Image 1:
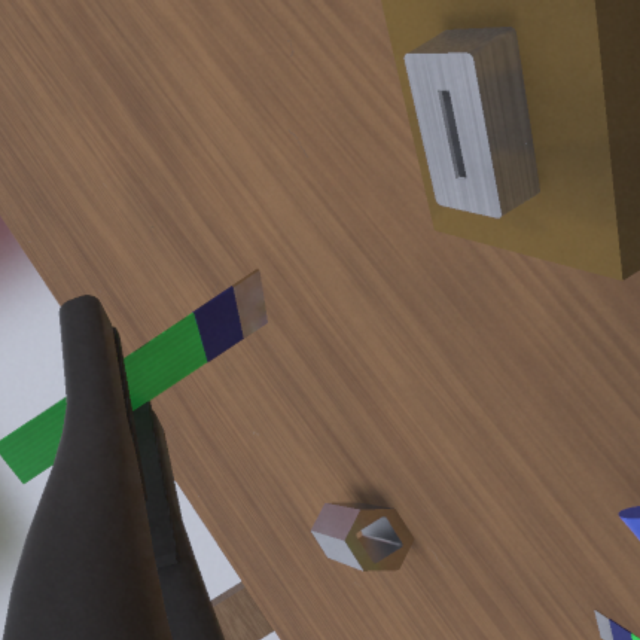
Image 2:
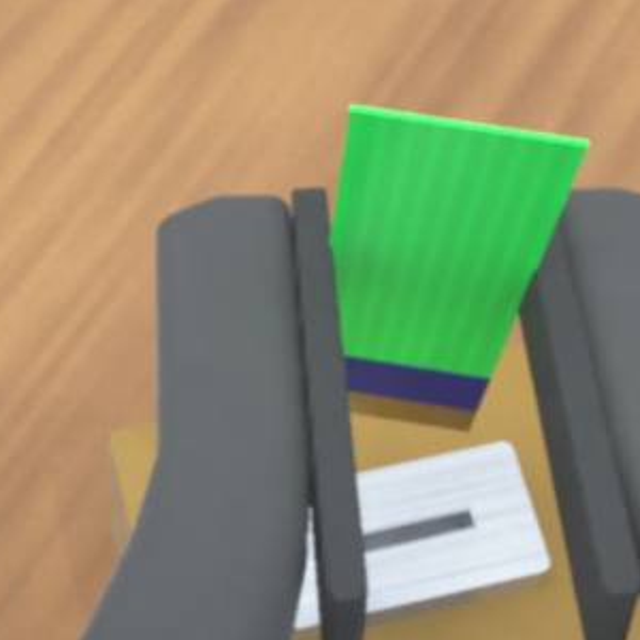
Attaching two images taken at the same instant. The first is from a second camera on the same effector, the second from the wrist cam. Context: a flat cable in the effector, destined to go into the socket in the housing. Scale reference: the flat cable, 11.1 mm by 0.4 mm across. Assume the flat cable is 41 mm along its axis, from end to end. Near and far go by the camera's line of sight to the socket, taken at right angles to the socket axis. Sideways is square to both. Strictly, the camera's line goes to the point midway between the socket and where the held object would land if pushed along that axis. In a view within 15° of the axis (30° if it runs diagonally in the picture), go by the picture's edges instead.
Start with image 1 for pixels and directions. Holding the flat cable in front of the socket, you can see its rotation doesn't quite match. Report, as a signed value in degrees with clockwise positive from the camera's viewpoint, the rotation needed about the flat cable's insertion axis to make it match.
-23.3 degrees
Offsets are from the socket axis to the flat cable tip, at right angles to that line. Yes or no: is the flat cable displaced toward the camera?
No
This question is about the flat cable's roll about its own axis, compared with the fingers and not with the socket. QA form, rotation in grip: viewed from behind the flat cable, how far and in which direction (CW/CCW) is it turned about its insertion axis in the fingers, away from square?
11.0° CW
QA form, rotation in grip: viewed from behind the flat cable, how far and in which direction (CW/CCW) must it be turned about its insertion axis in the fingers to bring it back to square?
11.0° CCW
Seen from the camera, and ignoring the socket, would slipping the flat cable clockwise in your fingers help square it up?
No
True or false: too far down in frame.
True
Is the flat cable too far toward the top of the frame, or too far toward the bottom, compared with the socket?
Too far toward the bottom
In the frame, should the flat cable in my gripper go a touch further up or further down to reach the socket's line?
up
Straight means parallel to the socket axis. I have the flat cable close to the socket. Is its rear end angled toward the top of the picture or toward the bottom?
Bottom
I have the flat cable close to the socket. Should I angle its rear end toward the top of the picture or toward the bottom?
Top
